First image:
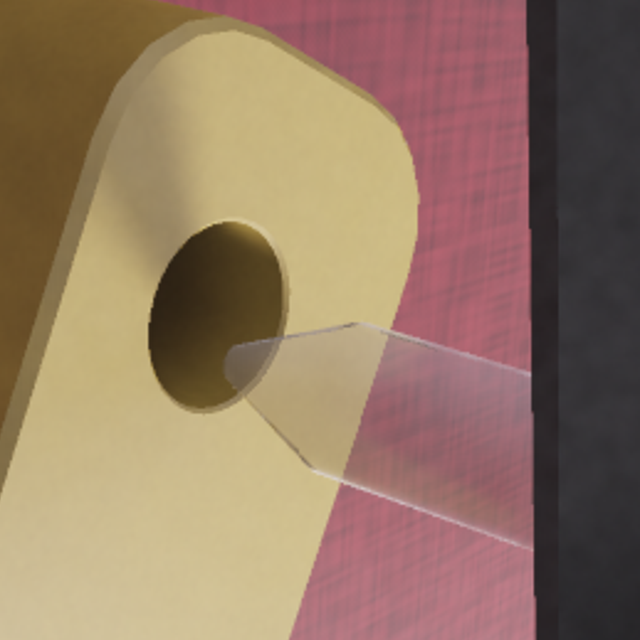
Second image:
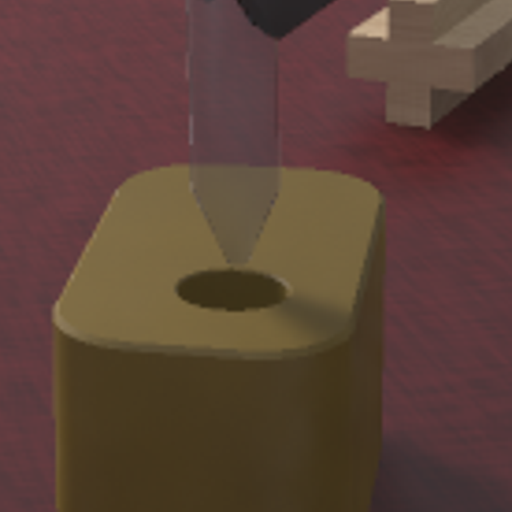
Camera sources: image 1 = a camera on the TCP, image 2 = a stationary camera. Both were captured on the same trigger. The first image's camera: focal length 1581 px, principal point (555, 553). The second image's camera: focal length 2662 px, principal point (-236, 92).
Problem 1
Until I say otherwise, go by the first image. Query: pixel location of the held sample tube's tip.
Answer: (236, 363)
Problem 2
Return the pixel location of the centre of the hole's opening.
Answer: (222, 317)
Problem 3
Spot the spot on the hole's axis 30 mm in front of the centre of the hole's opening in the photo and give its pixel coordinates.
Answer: (597, 443)
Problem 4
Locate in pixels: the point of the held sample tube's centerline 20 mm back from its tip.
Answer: (483, 445)
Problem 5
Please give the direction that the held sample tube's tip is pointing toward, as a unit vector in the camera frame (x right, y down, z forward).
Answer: [-0.85, -0.31, 0.43]
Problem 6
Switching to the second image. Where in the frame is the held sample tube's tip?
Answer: (237, 261)
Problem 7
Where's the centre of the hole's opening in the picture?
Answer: (232, 289)
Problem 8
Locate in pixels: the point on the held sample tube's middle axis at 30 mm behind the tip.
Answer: (231, 18)
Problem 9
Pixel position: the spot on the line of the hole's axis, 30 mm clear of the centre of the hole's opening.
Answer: (233, 45)
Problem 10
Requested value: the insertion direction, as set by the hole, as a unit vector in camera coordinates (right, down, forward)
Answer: [0.05, 0.95, 0.30]
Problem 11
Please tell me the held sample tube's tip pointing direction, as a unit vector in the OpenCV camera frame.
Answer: [0.08, 0.95, 0.30]
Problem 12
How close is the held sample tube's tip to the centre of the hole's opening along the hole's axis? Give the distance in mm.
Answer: 2.5 mm
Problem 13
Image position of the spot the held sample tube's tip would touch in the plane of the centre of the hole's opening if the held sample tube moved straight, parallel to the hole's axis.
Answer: (237, 281)
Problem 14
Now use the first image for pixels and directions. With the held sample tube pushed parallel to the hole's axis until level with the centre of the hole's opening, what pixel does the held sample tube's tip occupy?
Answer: (208, 353)
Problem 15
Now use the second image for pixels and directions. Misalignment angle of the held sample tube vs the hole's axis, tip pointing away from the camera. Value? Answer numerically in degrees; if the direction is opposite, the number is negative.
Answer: 0.7
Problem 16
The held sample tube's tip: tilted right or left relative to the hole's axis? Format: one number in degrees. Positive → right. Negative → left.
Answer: 1.3
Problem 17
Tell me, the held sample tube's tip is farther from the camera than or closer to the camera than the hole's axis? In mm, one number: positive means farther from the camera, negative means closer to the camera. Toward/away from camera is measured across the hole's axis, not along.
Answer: 2.6
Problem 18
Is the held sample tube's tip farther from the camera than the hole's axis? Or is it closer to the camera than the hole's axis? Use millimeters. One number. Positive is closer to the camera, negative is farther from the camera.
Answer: -2.6
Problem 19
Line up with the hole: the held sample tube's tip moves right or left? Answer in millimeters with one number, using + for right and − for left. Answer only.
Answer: -0.5
